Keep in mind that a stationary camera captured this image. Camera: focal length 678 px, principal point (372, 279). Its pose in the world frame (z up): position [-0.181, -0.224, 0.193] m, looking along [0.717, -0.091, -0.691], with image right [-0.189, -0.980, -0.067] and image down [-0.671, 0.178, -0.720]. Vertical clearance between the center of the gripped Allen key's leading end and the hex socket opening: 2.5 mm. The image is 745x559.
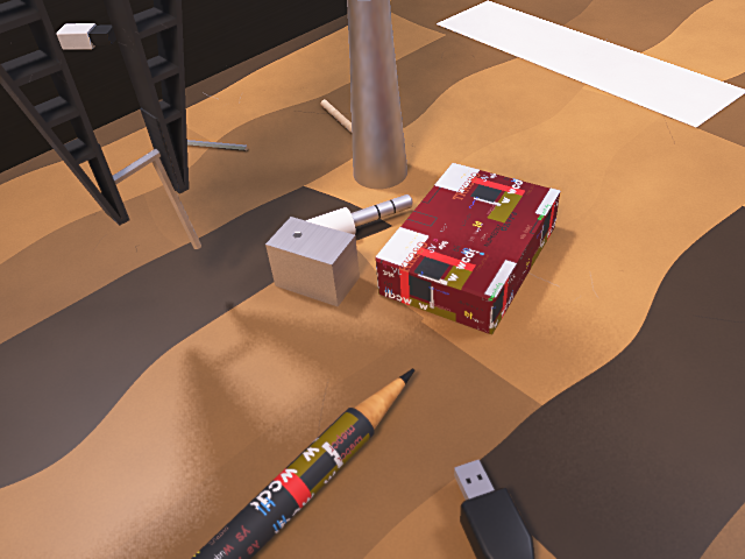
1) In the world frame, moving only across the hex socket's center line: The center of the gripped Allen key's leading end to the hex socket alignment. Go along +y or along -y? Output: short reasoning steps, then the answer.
Move right ≈ 38.3 mm, along [0.10, -1.00, 0.00]
Move farther from the camera ≈ -4.0 mm, along [1.00, 0.10, 0.00]
y: 38.3 × -1.0 + -4.0 × 0.1 = -38.7 mm
=> -y
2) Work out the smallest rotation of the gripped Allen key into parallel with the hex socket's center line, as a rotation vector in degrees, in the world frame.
[4, 7, 0]
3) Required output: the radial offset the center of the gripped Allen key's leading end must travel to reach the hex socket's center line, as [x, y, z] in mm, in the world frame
[-0.2, -38.5, 0.0]
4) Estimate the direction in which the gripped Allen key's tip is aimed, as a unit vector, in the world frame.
[0.12, -0.07, -0.99]
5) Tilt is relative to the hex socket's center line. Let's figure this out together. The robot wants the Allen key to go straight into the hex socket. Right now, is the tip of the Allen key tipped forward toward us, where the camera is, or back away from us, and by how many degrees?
Back away from us, 6 degrees.
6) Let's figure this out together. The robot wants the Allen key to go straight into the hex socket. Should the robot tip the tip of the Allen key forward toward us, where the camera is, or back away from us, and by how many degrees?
Forward toward us, 6 degrees.
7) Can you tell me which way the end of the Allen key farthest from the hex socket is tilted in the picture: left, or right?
Left
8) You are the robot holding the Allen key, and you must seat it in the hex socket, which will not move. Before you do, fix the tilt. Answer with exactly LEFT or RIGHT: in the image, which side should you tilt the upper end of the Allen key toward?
RIGHT
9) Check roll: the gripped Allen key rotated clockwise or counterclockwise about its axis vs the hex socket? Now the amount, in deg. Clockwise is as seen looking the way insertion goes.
Hard to tell from this view: probably between 46° clockwise and 6° counterclockwise. I'd look again from closer, or from another side.
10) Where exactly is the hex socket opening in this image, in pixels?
(297, 234)
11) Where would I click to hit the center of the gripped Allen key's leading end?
(197, 246)
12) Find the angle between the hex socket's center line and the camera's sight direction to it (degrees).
51
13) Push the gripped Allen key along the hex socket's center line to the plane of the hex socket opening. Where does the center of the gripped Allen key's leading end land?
(199, 251)
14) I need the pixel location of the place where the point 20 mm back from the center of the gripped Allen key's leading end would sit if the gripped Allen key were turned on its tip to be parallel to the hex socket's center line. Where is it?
(184, 205)
